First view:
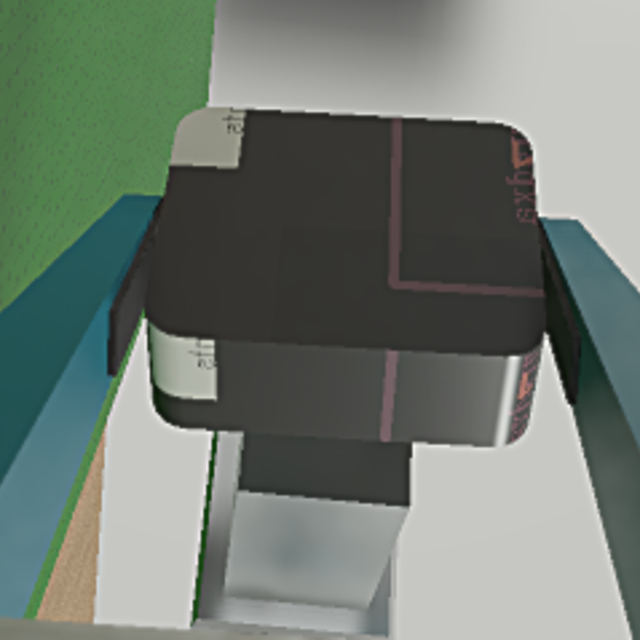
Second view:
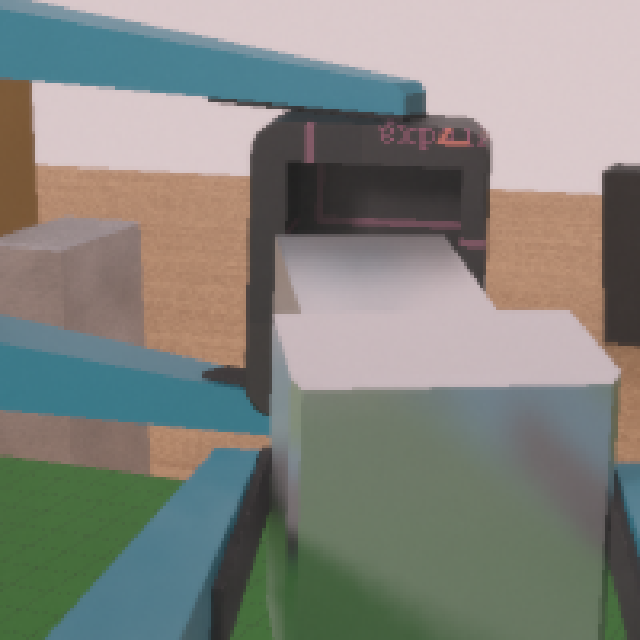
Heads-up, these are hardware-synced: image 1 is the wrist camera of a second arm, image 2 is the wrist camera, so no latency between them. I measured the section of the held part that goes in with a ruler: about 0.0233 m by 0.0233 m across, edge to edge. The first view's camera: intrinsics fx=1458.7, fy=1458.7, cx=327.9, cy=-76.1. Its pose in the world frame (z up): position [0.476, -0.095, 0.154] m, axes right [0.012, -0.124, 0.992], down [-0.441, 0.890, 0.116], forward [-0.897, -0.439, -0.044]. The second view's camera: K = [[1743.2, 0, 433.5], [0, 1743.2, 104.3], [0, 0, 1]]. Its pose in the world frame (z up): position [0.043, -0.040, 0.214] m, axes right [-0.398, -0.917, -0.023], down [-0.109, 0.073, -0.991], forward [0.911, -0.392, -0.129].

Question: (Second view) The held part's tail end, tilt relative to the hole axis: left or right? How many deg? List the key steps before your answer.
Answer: Leading end at x=357, y=316
50 mm back along its center line: x=415, y=448
If it were straight, that would be at x=317, y=412
The difference has a component of 97.0 px right
At about 9.0 px/mm, that's 97.0 / 9.0 = 10.8 mm
Its tail end leans asin(10.8 / 50) = 12° that way, so its leading end points left
So: Right, 12°
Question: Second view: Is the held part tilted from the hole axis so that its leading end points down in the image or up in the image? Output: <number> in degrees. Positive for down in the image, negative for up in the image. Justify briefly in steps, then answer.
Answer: Leading end at x=357, y=316
50 mm back along its center line: x=415, y=448
If it were straight, that would be at x=317, y=412
The difference has a component of 38.6 px down in the image
At about 8.84 px/mm, that's 38.6 / 8.84 = 4.4 mm
Its tail end leans asin(4.4 / 50) = 5° that way, so its leading end points up in the image
So: -5
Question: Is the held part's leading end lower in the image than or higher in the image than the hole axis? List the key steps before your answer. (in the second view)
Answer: Leading end at x=357, y=316, hole at x=371, y=251
Gap along the axis ≈ 23.1 mm
Pushed straight in, it lands at x=371, y=284
Its miss has a component of 32.3 px down in the image
Scale that way ≈ 6.5 px/mm
Offset = 32.3 / 6.5 = 5.0 mm
So: Lower
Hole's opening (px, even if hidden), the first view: x=372, y=312
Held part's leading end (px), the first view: x=329, y=414
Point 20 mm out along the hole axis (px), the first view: x=366, y=403
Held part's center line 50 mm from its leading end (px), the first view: x=301, y=527
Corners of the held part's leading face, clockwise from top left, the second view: x=275, y=235, x=443, y=234, x=436, y=394, x=271, y=398
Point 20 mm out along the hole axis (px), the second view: x=360, y=276
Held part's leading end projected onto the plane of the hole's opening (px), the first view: x=334, y=309
